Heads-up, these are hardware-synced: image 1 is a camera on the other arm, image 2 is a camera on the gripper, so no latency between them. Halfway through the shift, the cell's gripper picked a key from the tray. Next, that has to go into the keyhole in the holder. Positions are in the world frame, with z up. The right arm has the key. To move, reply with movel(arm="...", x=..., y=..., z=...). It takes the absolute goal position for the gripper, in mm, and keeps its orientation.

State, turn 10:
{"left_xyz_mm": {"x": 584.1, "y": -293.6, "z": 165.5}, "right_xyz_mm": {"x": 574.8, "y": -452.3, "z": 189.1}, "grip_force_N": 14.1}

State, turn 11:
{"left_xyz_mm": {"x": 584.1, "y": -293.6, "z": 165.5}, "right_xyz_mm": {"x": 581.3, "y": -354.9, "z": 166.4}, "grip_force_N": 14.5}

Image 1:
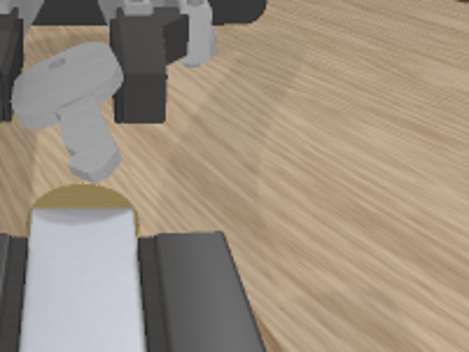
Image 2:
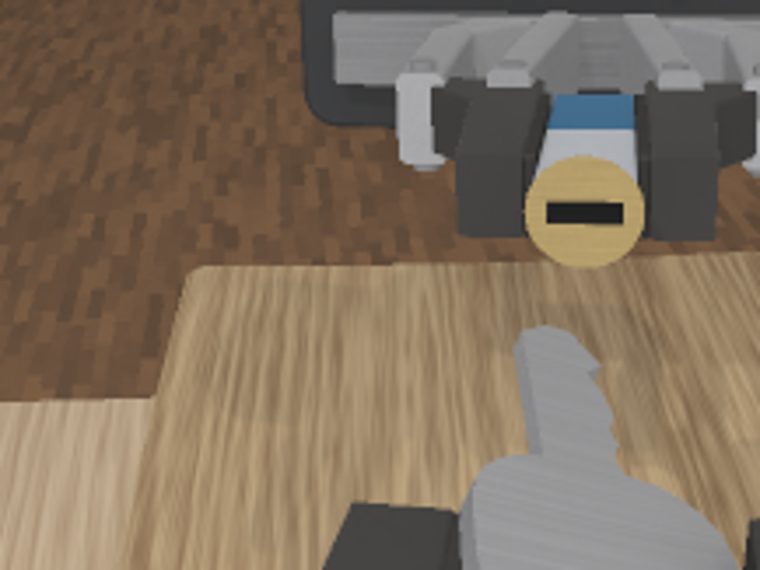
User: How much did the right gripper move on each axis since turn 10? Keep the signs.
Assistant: {"x": 6.5, "y": 97.4, "z": -22.7}
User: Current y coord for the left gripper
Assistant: -293.6
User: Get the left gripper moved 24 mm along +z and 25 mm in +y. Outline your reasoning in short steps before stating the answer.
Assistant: Now at {"x": 584.1, "y": -293.6, "z": 165.5}
Move by {"x": 0.0, "y": 25.0, "z": 24.0}
x: 584.1 + 0.0 = 584.1
y: -293.6 + 25.0 = -268.6
z: 165.5 + 24.0 = 189.5
Answer: movel(arm="left", x=584.1, y=-268.6, z=189.5)
